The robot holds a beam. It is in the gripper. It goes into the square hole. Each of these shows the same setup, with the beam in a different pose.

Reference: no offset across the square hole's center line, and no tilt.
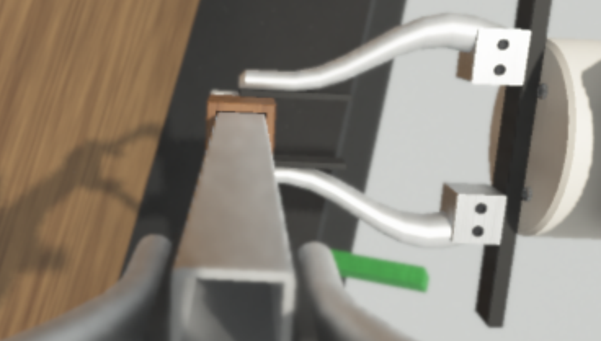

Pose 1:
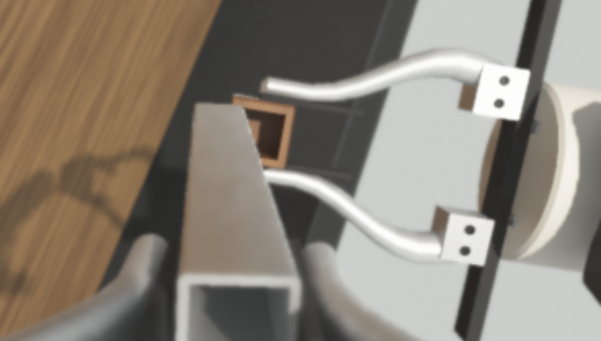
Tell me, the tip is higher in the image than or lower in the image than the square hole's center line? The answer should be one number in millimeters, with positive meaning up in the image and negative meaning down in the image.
3.5
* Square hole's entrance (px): (258, 134)
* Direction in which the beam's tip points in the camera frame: [-0.03, -0.27, 0.96]

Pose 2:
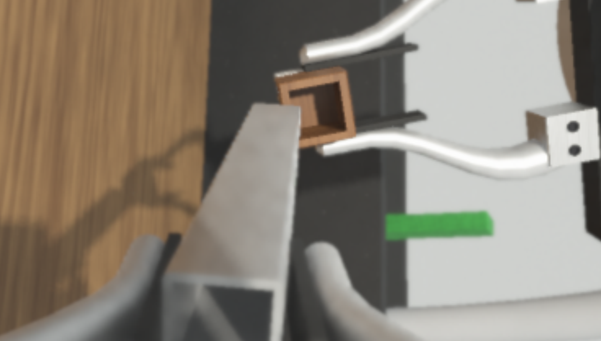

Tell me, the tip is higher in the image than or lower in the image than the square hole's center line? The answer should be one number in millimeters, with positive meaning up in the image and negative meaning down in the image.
-5.3
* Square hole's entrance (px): (317, 111)
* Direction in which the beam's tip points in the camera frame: [0.11, -0.27, 0.96]

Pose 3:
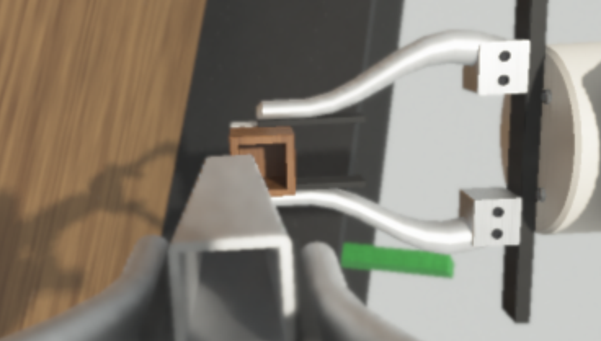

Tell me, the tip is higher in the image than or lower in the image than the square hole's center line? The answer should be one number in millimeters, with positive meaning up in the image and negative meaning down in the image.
-1.5
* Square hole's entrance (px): (263, 167)
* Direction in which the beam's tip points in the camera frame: [0.00, -0.13, 0.99]

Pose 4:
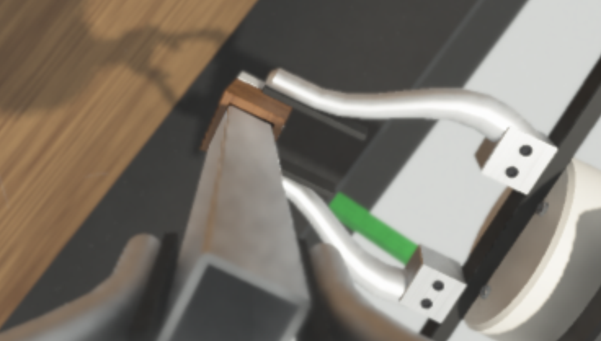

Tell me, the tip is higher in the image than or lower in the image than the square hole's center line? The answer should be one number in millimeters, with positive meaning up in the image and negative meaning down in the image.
0.3
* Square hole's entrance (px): (241, 134)
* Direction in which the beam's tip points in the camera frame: [0.03, -0.25, 0.97]

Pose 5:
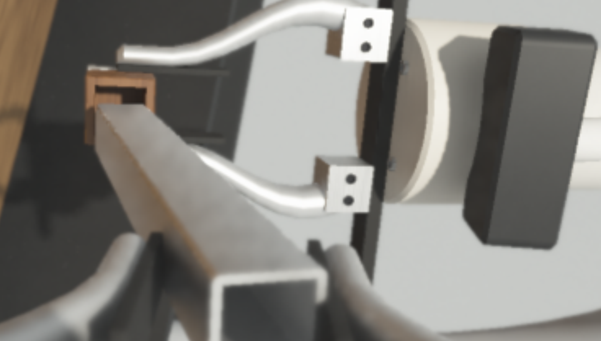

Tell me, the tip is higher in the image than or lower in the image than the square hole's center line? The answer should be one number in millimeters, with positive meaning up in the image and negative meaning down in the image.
-4.3
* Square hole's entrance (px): (120, 111)
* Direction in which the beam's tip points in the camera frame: [-0.27, -0.27, 0.92]

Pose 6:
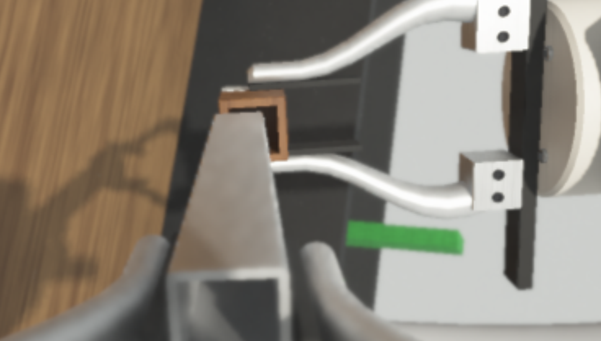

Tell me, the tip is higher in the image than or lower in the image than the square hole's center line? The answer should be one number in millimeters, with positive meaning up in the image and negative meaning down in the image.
-0.6
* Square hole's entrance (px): (253, 131)
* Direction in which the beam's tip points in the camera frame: [0.03, -0.25, 0.97]

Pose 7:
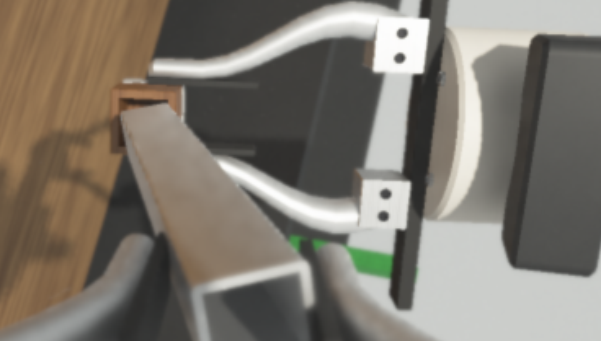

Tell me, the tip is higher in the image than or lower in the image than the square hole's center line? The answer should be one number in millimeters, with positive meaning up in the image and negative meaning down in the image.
-0.9
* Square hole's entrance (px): (143, 123)
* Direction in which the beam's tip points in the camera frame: [-0.20, -0.26, 0.94]
